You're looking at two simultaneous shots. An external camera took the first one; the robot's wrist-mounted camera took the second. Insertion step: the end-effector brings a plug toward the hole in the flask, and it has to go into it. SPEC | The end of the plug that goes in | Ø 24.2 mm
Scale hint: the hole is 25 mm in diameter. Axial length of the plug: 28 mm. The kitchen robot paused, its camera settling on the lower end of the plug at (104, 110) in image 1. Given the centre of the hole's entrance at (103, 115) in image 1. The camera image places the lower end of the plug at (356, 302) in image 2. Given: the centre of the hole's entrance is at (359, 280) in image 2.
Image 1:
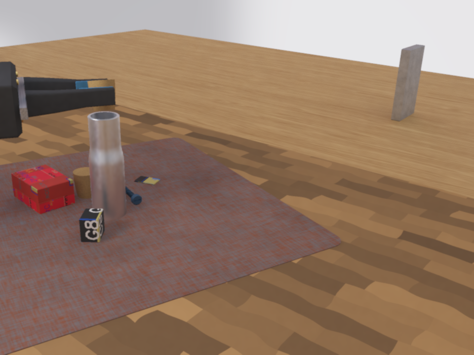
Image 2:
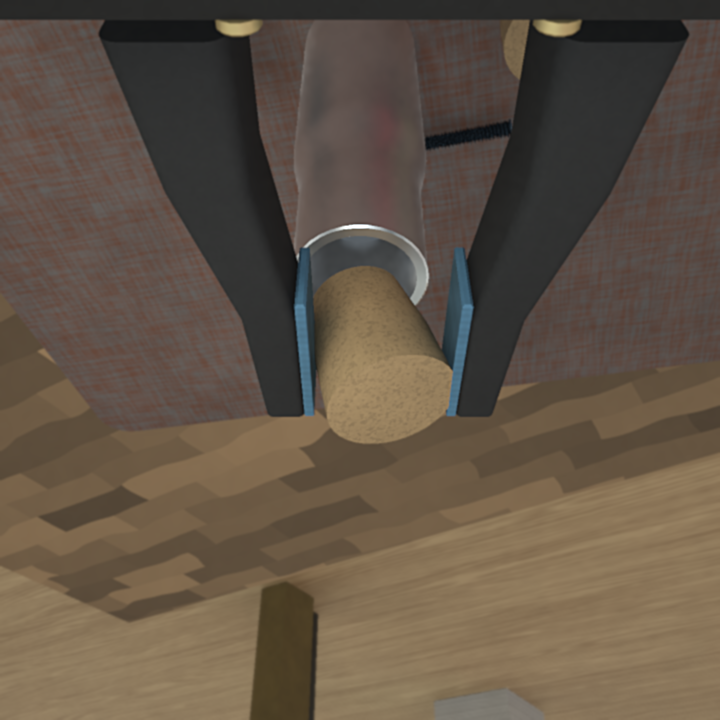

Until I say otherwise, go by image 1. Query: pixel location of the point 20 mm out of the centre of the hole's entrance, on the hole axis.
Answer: (102, 95)
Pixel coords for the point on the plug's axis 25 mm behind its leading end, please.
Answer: (101, 83)
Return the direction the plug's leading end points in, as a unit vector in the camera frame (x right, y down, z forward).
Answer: [0.07, 0.98, 0.17]
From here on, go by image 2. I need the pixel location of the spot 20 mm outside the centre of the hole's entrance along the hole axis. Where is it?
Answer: (359, 348)
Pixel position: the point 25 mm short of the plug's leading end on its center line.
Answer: (387, 388)
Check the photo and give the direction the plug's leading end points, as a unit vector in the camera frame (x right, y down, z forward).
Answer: [-0.25, -0.72, 0.65]
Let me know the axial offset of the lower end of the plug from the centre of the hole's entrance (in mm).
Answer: 6 mm
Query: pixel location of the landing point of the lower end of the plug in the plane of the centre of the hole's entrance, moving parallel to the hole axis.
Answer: (356, 284)
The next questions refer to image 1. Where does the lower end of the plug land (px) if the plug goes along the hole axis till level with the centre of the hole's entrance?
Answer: (104, 115)
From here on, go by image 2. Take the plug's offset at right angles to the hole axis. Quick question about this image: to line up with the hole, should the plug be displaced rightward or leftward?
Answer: It should be displaced rightward.
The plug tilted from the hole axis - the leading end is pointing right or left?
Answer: Left
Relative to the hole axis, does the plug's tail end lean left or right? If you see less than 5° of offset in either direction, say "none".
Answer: Right
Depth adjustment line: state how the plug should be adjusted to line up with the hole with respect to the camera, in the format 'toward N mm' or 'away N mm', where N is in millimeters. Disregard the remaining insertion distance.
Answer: toward 1 mm
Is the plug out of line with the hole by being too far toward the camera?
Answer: No
